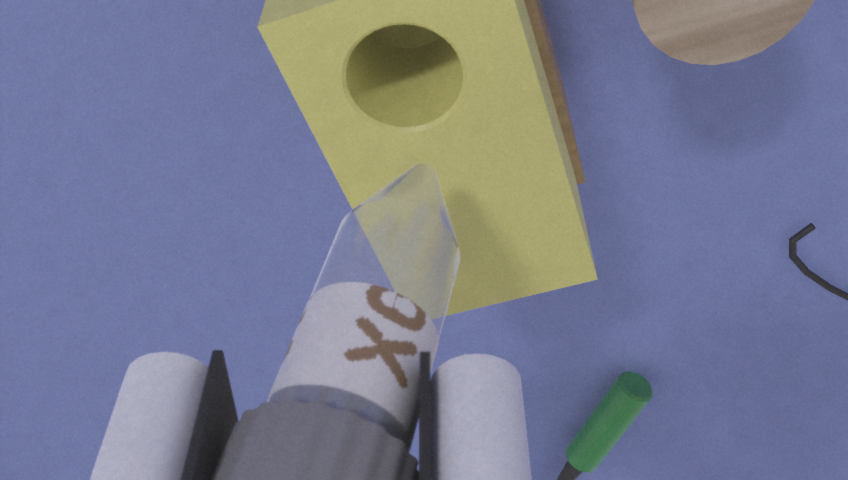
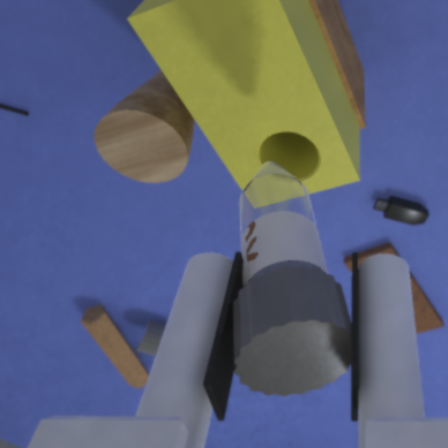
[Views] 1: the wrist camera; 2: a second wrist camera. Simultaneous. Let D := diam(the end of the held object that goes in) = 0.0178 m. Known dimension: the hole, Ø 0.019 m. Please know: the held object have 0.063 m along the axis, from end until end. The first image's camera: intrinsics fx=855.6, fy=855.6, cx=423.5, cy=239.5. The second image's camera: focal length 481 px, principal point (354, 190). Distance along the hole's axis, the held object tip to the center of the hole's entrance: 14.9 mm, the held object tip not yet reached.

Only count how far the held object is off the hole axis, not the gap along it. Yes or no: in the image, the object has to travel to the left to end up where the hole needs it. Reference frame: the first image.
Yes
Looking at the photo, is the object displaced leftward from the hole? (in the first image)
No
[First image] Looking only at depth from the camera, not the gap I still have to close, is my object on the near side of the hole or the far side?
It's on the far side.
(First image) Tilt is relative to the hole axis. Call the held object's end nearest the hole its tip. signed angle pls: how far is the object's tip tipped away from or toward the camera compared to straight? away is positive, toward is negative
-5°
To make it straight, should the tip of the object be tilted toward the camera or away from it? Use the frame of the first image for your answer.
The tip should be tilted 5° away from the camera.
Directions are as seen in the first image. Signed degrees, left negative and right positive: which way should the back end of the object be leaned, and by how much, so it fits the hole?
+12°
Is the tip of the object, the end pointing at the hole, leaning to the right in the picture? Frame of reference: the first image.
Yes
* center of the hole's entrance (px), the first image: (404, 80)
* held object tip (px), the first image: (423, 175)
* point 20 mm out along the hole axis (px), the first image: (401, 152)
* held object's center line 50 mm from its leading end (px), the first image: (327, 456)
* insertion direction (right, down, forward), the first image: [0.00, -0.66, 0.75]
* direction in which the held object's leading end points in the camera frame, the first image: [0.22, -0.70, 0.68]
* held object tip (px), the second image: (269, 167)
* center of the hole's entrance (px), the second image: (288, 157)
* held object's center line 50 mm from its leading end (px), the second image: (289, 304)
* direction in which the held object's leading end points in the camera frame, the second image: [-0.22, -0.59, 0.78]
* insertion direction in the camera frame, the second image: [0.00, -0.66, 0.75]
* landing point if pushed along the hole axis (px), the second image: (276, 137)
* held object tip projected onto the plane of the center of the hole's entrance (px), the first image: (423, 121)
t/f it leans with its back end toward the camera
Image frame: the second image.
true
